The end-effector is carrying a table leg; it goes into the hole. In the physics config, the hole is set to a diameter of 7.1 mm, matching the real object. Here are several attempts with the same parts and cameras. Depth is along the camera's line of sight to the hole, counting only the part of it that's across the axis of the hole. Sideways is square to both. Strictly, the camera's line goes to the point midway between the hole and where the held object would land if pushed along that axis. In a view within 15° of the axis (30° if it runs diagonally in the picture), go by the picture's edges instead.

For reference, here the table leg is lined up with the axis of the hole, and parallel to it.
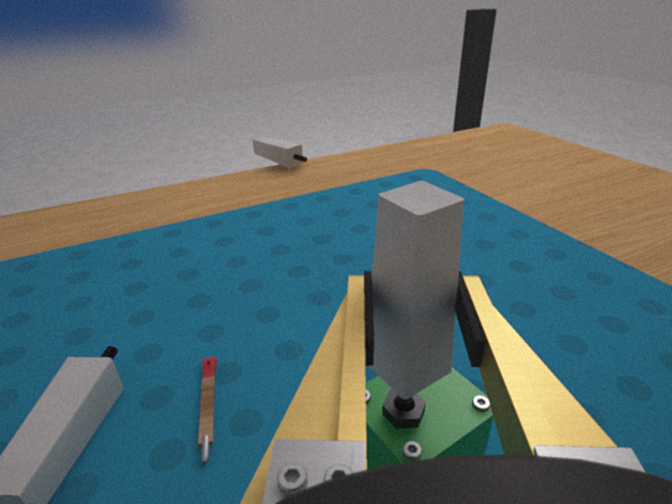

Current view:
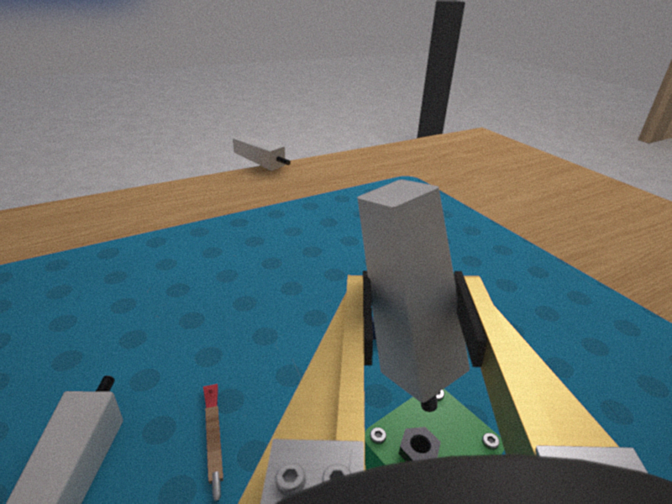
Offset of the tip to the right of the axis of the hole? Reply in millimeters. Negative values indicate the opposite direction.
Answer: 0.0
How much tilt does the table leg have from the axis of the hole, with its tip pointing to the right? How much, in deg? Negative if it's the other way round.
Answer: 15.8
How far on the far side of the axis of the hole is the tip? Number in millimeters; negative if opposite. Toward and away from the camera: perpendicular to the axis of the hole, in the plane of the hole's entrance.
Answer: -0.1
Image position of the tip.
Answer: [429, 406]
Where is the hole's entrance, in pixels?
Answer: [420, 443]
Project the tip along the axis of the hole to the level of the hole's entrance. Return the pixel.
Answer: [420, 444]

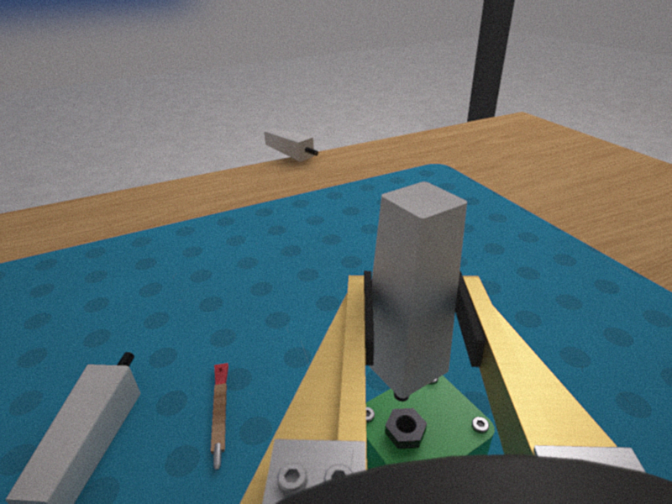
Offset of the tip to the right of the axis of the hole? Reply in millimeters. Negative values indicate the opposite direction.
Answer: -2.7
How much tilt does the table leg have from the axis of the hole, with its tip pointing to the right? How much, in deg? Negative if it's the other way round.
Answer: -1.1
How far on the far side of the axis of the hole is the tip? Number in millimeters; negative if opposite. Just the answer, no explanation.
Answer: 0.7
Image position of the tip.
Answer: [401, 395]
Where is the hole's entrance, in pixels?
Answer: [406, 424]
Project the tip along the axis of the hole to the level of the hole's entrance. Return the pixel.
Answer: [399, 421]

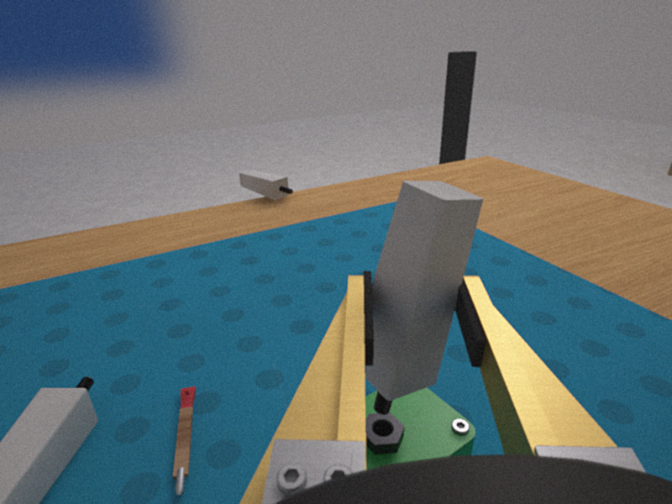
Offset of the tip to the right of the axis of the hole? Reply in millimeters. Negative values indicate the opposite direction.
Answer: -0.7
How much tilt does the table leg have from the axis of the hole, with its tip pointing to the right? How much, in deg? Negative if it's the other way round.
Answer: -11.0
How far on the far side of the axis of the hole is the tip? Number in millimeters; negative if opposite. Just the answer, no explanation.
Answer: -1.4
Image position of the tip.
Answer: [381, 409]
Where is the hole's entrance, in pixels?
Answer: [382, 427]
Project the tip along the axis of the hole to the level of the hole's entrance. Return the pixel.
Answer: [380, 430]

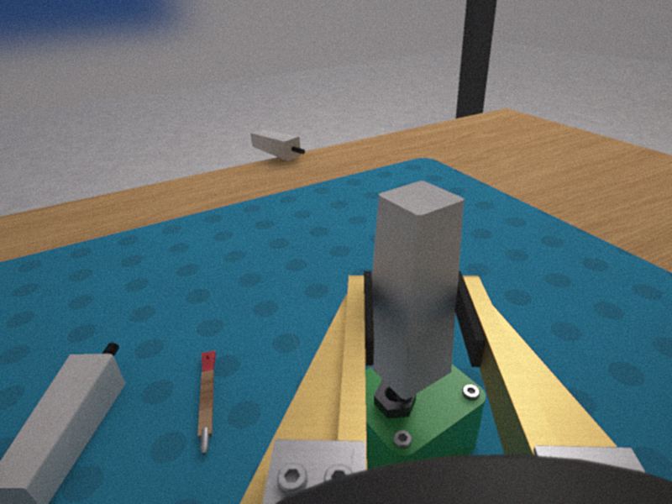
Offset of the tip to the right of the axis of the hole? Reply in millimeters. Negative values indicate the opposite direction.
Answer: 3.5
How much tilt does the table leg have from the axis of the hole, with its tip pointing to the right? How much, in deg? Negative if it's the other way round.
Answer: -1.3
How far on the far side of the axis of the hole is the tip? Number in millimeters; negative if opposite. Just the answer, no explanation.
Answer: -3.9
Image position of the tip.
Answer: [404, 398]
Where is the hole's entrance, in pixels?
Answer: [395, 393]
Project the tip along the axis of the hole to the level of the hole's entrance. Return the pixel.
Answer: [404, 402]

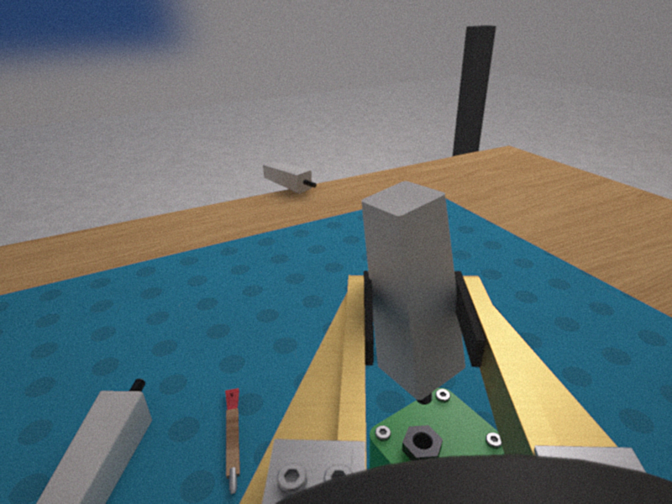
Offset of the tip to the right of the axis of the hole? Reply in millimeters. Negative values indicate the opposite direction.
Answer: -1.1
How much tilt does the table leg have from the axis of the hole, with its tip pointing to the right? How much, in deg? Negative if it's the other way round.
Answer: 8.3
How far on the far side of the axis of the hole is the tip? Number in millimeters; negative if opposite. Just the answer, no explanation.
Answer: -2.1
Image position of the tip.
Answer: [424, 398]
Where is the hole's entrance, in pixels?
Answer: [422, 440]
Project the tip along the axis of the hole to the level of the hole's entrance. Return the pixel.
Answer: [419, 444]

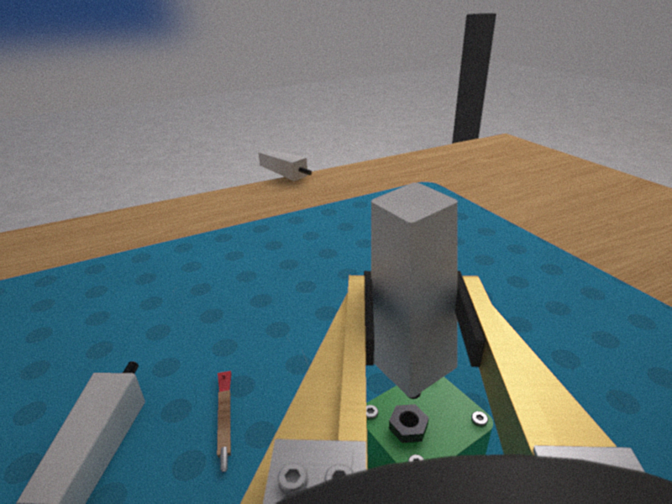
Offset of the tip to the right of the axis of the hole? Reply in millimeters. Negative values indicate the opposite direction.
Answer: 0.6
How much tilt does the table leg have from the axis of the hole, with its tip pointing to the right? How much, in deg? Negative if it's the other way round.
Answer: 3.3
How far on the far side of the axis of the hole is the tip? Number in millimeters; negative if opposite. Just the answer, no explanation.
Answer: -4.0
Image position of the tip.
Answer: [413, 392]
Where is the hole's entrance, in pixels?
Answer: [409, 419]
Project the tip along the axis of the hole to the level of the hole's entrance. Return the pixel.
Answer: [409, 427]

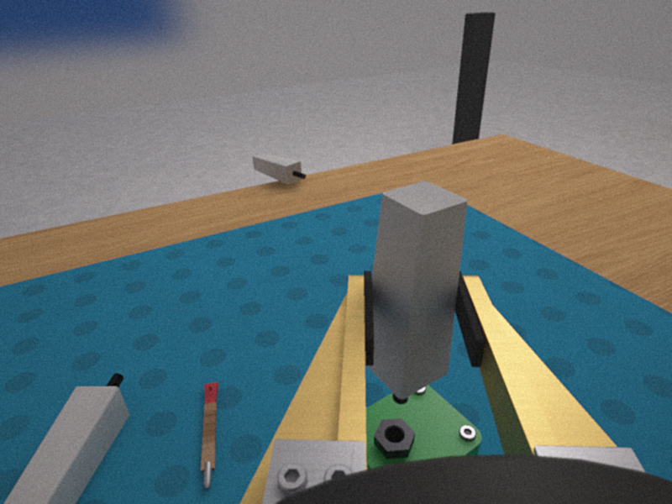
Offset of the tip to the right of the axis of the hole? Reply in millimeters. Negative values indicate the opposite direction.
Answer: 1.4
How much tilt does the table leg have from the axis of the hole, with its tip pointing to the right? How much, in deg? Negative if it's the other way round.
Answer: -2.4
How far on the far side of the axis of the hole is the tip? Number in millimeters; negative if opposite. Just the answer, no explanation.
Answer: -0.2
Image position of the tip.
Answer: [400, 398]
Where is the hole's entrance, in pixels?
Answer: [394, 434]
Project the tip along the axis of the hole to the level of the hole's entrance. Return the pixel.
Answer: [398, 434]
